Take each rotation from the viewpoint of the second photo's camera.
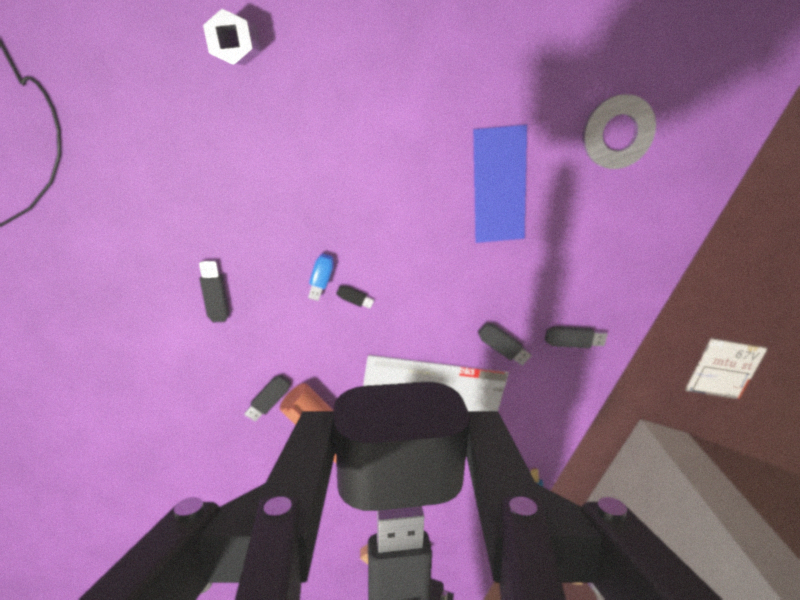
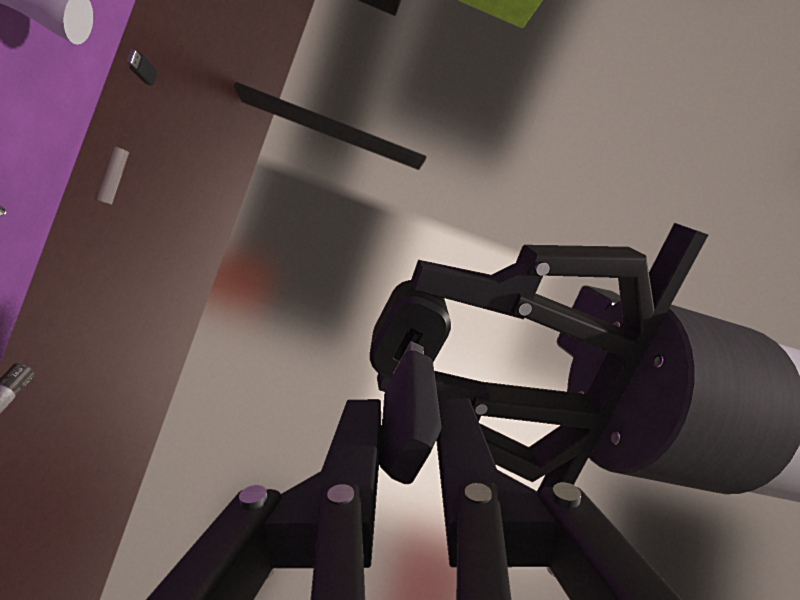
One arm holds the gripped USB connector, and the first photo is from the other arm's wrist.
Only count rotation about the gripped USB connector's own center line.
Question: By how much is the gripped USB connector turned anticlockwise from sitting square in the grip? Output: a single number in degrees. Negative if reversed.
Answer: -27.4
